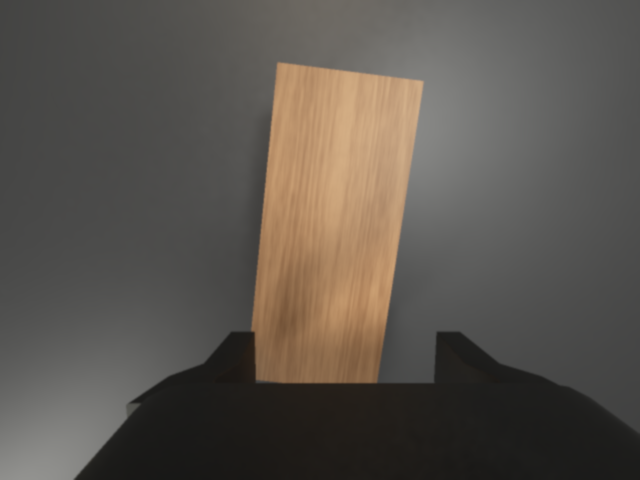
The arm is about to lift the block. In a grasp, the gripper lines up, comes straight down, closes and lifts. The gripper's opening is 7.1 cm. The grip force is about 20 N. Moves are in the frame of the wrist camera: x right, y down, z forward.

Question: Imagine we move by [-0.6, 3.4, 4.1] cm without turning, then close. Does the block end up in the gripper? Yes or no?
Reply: No

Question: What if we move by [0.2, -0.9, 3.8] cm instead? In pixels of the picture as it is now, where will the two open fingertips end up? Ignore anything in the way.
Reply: [275, 311] and [412, 311]

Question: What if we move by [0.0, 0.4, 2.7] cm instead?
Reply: [266, 343] and [414, 343]

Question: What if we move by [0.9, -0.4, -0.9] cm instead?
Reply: [274, 356] and [469, 356]

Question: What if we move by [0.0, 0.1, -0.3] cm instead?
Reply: [254, 362] and [438, 362]

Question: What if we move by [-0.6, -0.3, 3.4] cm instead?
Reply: [257, 325] and [397, 325]
